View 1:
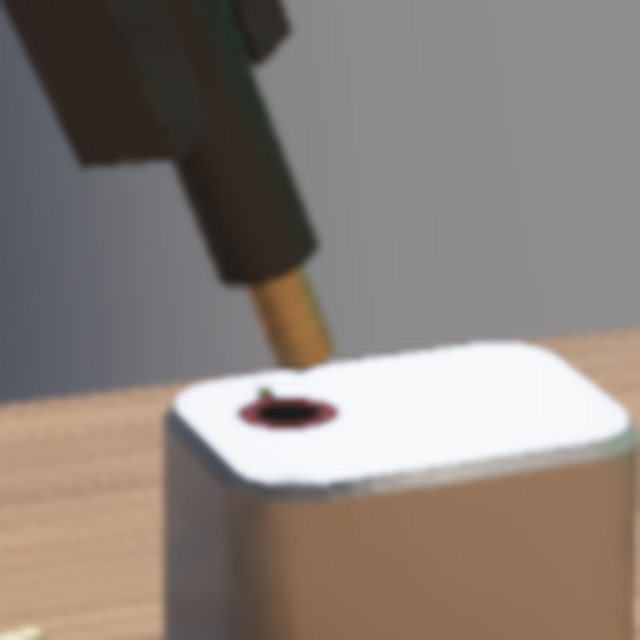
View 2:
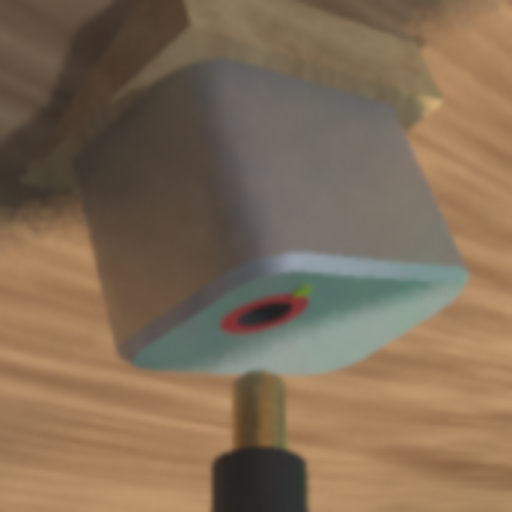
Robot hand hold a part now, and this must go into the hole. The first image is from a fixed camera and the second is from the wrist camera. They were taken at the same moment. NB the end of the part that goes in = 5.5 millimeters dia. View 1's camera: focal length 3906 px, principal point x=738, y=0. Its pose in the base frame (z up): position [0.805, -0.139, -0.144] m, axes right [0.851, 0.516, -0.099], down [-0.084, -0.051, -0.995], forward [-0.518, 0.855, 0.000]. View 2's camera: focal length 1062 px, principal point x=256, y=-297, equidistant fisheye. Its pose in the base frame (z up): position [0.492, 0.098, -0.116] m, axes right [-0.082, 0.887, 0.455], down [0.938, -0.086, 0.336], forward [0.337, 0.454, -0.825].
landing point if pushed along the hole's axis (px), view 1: x=309, y=427

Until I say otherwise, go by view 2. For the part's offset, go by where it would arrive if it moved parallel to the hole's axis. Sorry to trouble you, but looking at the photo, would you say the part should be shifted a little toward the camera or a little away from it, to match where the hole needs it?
toward
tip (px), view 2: x=258, y=378
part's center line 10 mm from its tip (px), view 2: x=259, y=458
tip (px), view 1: x=309, y=363

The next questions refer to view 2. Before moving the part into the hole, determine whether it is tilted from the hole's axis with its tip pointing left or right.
right

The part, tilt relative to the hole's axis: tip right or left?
right
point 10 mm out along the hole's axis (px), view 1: x=288, y=307
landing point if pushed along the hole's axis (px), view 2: x=243, y=330

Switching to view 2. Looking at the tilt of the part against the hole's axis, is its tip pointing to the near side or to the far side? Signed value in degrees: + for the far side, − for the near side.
16
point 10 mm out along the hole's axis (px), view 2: x=292, y=396
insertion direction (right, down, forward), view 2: [-0.28, -0.56, 0.78]
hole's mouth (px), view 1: x=288, y=413
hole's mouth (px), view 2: x=264, y=314
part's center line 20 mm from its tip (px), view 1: x=233, y=171
